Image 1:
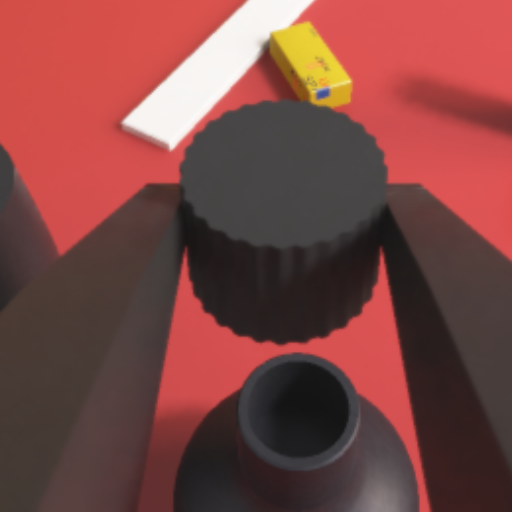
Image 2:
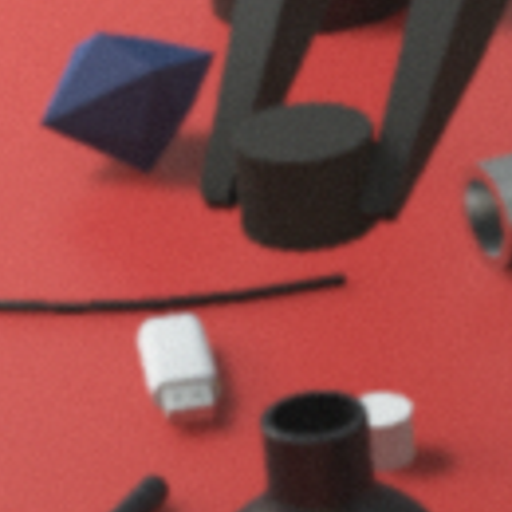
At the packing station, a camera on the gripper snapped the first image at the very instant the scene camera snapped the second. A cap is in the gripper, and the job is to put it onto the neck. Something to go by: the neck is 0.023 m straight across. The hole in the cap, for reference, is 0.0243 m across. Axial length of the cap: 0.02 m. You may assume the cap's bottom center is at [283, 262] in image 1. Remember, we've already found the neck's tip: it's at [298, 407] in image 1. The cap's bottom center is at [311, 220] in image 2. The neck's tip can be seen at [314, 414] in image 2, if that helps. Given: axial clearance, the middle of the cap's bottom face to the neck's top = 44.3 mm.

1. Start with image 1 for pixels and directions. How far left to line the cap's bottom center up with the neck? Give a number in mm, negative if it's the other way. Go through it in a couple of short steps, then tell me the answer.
Bottom at [283, 262], neck at [298, 407]
Gap along the axis ≈ 44.3 mm
Pushed straight on, it lands at [282, 412]
Its miss has a component of 15.3 px left
Scale that way ≈ 5.45 px/mm
Offset = 15.3 / 5.45 = 2.8 mm
=> -2.8
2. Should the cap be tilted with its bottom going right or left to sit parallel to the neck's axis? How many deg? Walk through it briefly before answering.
Bottom at [283, 262]
20 mm back along its center line: [283, 168]
If it were straight, that would be at [283, 173]
The difference has a component of 0.5 px left
At about 7.22 px/mm, that's 0.5 / 7.22 = 0.1 mm
Its upper end leans asin(0.1 / 20) = 0° that way
=> 0°
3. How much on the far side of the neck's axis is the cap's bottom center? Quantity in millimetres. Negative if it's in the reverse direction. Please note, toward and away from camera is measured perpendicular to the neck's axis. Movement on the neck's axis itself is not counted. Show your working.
Image 1: bottom at [283, 262], neck at [298, 407]
Image 2: bottom at [311, 220], neck at [314, 414]
Let g be the gap along the axis, d the offset away from image 1's camera, and s the offset to the right in image 1
s ≈ -2.8 mm
In image 1 it looks 20.3 mm out along the axis: 0.48 g + 0.88 d + 0.01 s = 20.3
In image 2 it looks 39.1 mm out along the axis: 0.88 g - 0.43 d + 0.19 s = 39.1
Solving: g = 44.5 mm, d = -1.2 mm
=> -1.2
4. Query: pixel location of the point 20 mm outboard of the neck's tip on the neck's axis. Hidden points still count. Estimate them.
[299, 346]
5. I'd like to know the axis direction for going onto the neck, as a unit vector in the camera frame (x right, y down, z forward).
[0.00, 0.78, 0.63]
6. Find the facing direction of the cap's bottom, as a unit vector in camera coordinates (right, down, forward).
[0.00, 0.80, 0.60]
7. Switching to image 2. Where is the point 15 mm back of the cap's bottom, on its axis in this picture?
[304, 154]
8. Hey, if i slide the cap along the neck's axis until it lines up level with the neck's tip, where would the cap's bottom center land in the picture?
[328, 412]
